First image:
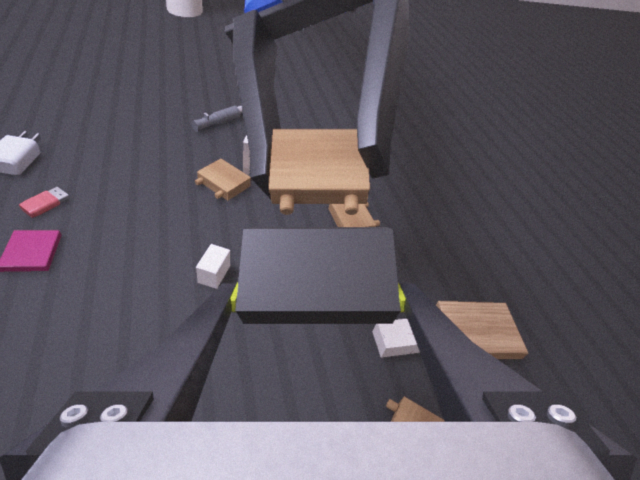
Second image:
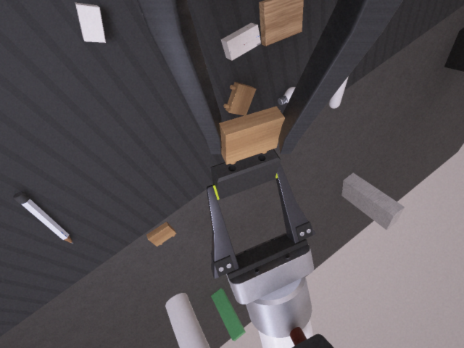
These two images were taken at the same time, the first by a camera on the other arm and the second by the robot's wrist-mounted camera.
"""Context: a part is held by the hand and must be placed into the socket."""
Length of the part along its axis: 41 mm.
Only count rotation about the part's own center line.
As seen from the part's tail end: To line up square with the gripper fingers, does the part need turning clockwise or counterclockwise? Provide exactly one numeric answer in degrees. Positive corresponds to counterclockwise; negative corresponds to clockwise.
-22
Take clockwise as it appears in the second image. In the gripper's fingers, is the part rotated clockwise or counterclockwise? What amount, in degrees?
Counterclockwise, 22°
